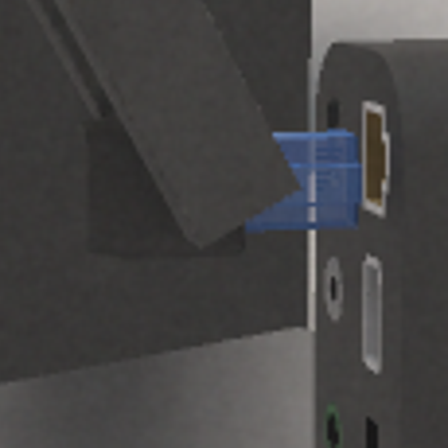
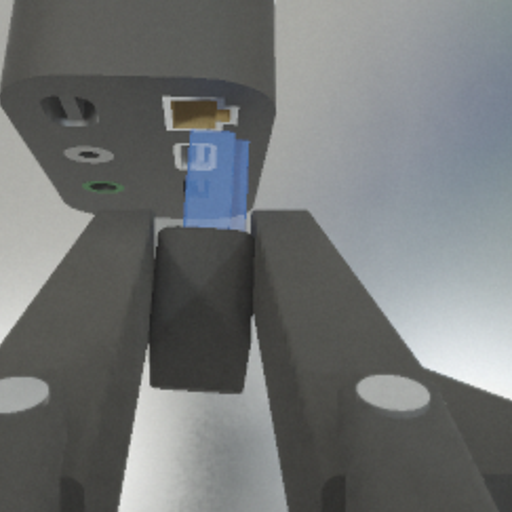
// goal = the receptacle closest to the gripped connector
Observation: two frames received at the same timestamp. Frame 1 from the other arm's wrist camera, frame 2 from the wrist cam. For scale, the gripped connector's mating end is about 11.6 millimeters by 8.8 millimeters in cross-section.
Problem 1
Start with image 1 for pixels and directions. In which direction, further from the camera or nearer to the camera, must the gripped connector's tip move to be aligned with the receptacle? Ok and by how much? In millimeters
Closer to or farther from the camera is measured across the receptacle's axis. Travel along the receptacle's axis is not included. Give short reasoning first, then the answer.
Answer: Image 1: tip at (352, 178), receptacle at (373, 157)
Image 2: tip at (212, 142), receptacle at (194, 114)
Let g be the gap along the axis, d the offset away from image 1's camera, and s the offset downward in image 1
s ≈ 2.6 mm
In image 1 it looks 2.8 mm out along the axis: 0.96 g + 0.28 d = 2.8
In image 2 it looks 3.0 mm across the axis (right is positive): -0.99 d + 0.15 s = 3.0
Solving: g = 3.7 mm, d = -2.6 mm
=> further, 2.6 mm
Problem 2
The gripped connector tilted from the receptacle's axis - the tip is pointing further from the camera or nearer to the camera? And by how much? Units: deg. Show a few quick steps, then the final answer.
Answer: If it were straight, the gripped connector would be seen about 74° from end-on
It's seen about 77° from end-on
Its rear end leans 77 - 74 = 3° further from the camera, so its tip points nearer to the camera
=> nearer, 3 degrees
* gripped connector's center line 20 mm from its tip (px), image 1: (197, 183)
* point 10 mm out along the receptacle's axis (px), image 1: (298, 160)
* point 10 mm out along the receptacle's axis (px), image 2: (191, 178)
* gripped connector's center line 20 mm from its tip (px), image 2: (204, 276)
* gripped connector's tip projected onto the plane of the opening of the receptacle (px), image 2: (213, 120)
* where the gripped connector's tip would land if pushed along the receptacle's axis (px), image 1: (380, 177)
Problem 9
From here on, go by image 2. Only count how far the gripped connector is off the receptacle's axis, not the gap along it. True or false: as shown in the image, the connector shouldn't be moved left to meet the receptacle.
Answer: False
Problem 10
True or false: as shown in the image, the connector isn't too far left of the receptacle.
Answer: True
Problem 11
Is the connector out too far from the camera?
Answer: Yes
